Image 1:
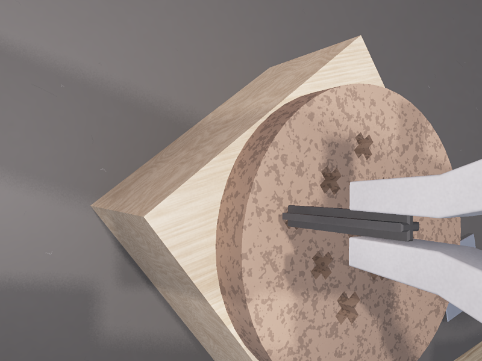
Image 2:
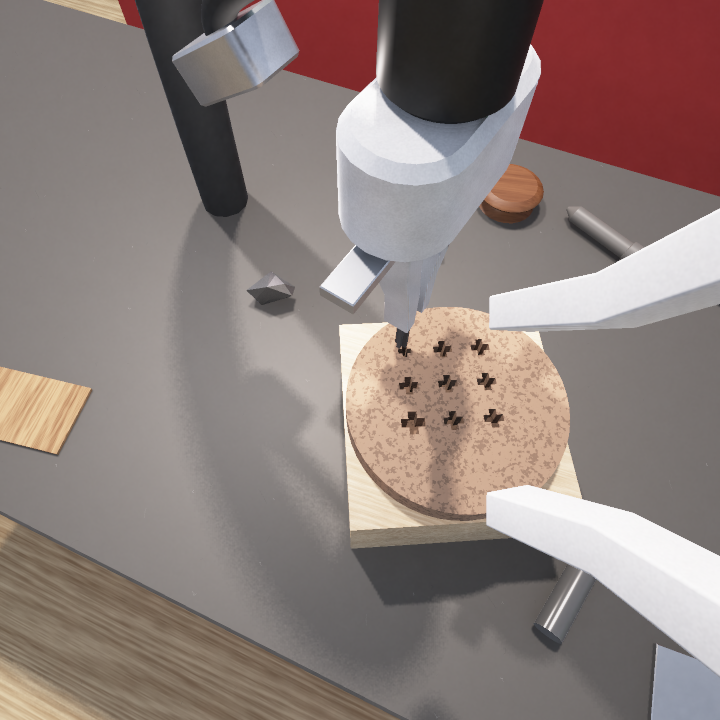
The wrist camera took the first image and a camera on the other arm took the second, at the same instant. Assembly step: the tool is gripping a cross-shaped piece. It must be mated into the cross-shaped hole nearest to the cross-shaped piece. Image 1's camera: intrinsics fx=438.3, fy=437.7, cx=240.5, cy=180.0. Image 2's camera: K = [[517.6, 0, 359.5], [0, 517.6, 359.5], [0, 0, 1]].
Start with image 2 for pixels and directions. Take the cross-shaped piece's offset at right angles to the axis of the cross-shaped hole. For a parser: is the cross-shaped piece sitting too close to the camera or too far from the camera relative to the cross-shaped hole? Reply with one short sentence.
It is too far from the camera.

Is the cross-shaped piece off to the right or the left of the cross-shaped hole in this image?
The left

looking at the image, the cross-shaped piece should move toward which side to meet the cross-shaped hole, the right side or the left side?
the right side
